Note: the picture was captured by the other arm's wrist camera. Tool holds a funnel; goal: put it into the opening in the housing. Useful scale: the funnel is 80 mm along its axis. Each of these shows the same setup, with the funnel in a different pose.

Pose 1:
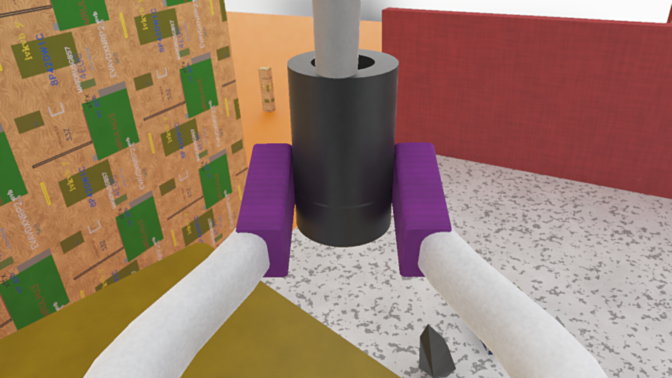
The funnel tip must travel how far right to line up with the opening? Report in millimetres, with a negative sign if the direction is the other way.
1.3
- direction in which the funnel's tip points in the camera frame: [0.00, 0.83, 0.56]

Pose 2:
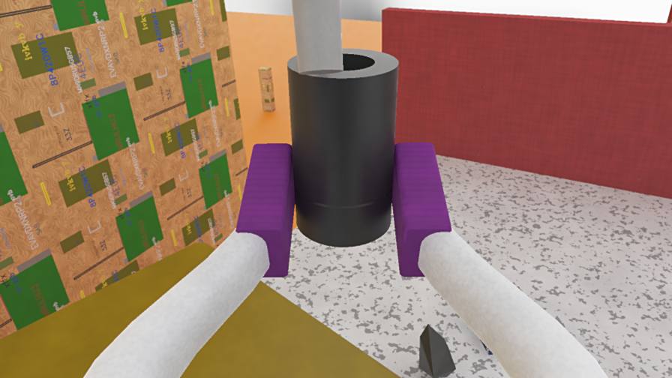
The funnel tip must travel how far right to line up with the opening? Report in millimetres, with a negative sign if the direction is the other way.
4.2
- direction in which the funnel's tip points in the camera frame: [0.06, 0.99, 0.14]

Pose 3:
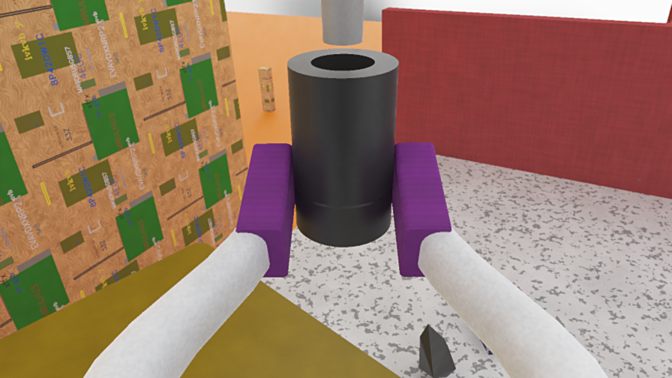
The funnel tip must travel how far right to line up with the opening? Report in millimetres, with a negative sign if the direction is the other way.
0.0
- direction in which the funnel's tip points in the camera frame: [0.01, 0.87, 0.49]

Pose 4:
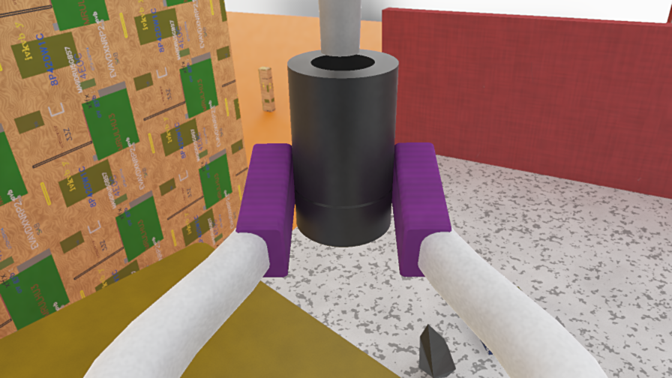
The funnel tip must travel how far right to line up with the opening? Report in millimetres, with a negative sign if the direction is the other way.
0.5
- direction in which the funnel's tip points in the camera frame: [0.01, 0.87, 0.49]

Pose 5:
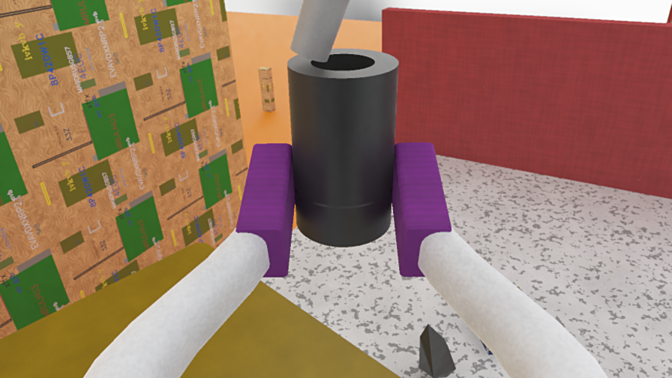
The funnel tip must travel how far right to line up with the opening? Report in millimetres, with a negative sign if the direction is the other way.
6.9
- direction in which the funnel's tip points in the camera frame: [-0.34, 0.83, 0.44]

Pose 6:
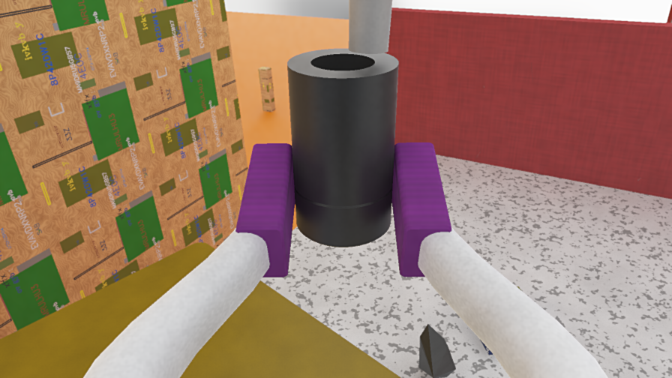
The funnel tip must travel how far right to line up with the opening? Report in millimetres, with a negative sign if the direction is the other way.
-5.2
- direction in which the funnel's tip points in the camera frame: [-0.02, 0.90, 0.44]

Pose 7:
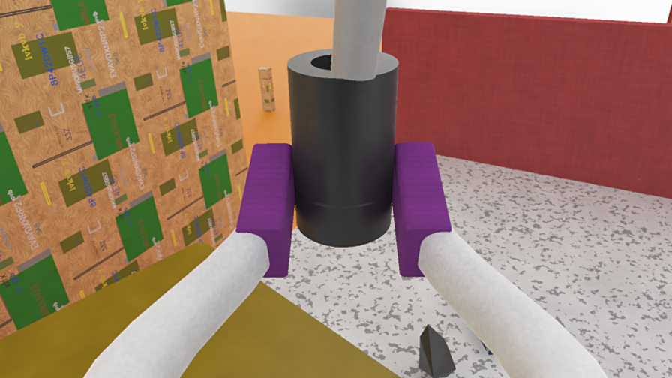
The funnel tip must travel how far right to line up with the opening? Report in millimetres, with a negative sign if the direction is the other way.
-2.0
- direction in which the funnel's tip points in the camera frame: [-0.09, 0.87, 0.48]

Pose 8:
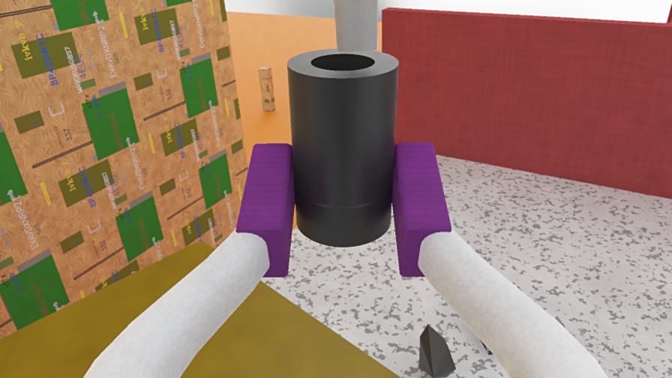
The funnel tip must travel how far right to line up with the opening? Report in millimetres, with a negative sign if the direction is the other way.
-2.9
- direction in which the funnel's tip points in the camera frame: [0.05, 0.95, 0.31]
